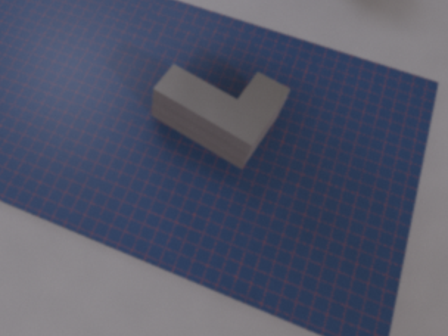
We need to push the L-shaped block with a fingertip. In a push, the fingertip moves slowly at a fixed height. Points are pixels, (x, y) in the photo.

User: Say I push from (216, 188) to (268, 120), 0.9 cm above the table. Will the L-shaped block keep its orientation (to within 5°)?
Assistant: No.

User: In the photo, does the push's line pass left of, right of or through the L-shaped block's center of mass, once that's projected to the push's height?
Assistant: Right of it

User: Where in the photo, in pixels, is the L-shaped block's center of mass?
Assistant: (221, 114)

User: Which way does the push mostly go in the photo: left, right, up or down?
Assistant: up
